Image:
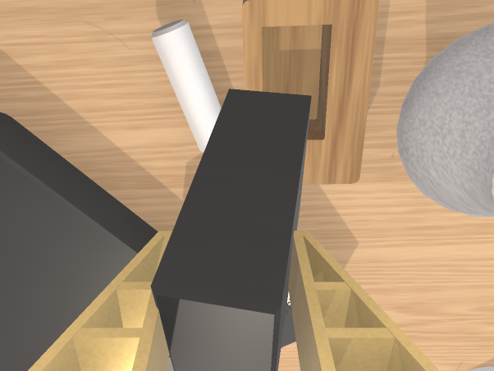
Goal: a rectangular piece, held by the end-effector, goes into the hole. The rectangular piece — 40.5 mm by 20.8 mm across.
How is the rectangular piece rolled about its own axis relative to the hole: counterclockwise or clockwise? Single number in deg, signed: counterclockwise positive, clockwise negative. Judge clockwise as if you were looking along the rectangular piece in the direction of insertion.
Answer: -2
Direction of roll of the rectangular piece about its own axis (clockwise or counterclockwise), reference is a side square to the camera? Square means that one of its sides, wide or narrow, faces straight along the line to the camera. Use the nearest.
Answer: Counterclockwise
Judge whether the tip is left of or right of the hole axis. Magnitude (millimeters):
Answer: Left, 12.3 mm
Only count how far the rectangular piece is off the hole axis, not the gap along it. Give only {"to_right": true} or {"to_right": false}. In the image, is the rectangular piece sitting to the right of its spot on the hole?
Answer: {"to_right": false}
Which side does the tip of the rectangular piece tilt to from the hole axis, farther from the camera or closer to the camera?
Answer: Closer
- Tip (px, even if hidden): (268, 153)
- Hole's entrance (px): (295, 86)
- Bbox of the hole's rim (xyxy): [261, 24, 332, 141]
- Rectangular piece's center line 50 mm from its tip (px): (232, 306)
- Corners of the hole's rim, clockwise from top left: (261, 26), (332, 24), (324, 139), (262, 141)
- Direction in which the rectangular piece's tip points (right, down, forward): [0.20, -0.68, 0.71]
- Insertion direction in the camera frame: [0.03, -0.50, 0.87]
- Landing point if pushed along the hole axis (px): (263, 93)
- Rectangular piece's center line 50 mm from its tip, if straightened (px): (277, 268)
